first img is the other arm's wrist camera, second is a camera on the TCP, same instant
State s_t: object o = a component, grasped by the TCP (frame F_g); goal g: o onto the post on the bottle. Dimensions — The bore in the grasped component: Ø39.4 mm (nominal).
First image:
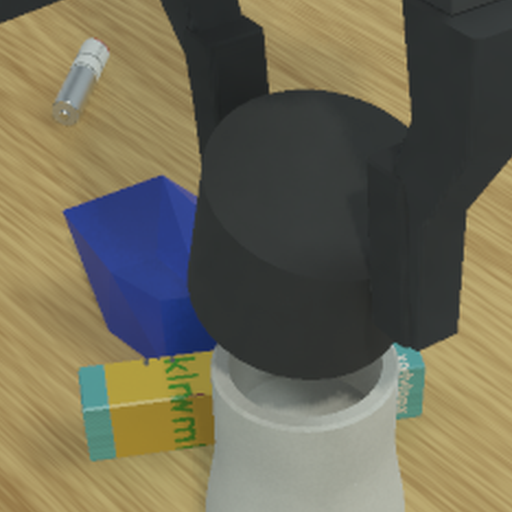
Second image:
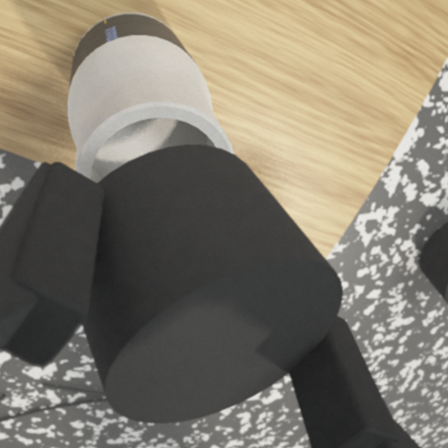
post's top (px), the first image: [305, 361]
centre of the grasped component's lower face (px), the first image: [299, 286]
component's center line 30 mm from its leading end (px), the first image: [325, 184]
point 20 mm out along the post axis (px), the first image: [305, 285]
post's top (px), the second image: [157, 180]
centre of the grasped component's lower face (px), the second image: [165, 234]
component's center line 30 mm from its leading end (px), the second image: [230, 350]
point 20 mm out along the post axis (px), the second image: [169, 227]
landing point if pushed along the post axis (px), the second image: [154, 185]
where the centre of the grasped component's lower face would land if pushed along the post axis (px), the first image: [299, 364]
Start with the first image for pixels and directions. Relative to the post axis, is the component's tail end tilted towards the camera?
yes
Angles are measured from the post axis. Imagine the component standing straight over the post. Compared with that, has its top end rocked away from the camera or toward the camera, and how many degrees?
Toward the camera, 13 degrees.
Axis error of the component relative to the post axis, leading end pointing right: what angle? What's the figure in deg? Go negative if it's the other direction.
-9
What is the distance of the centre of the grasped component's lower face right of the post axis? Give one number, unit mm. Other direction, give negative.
-1.2
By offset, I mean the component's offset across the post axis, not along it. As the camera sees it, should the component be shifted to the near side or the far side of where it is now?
the far side
